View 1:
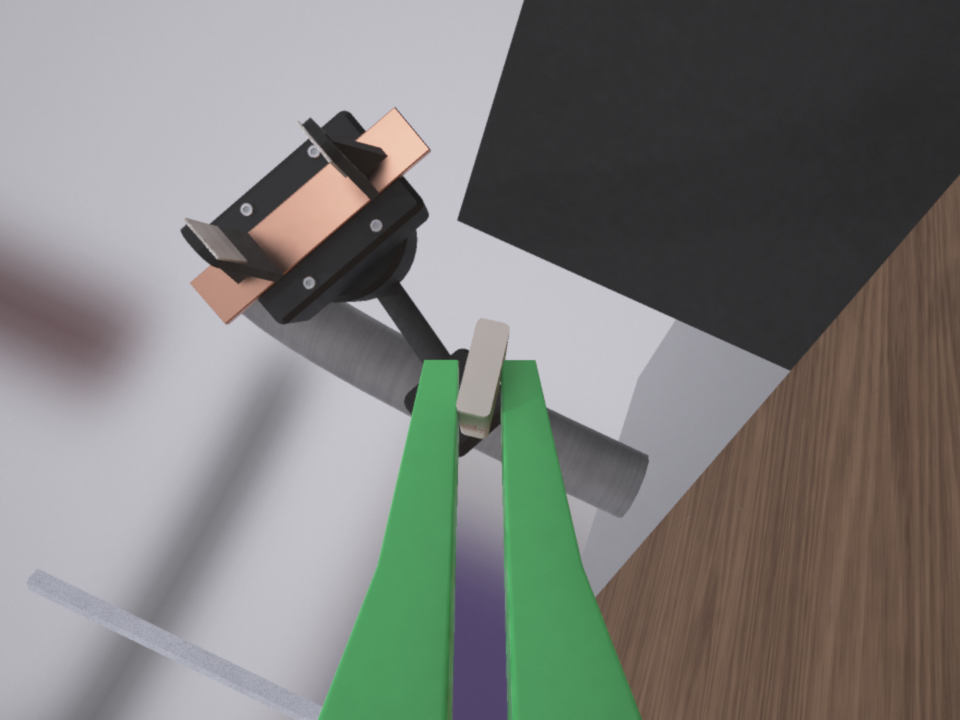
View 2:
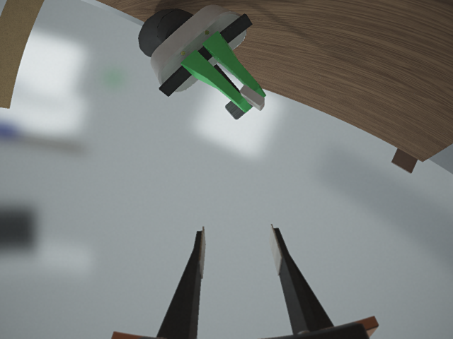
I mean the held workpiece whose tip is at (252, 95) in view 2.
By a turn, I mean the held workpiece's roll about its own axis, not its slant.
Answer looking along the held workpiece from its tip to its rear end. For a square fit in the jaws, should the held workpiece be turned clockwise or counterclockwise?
Clockwise
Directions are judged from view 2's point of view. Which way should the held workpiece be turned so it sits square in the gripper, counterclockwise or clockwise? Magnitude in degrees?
Clockwise, 13 deg
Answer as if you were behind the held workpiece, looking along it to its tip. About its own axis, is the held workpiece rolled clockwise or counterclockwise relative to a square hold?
Clockwise
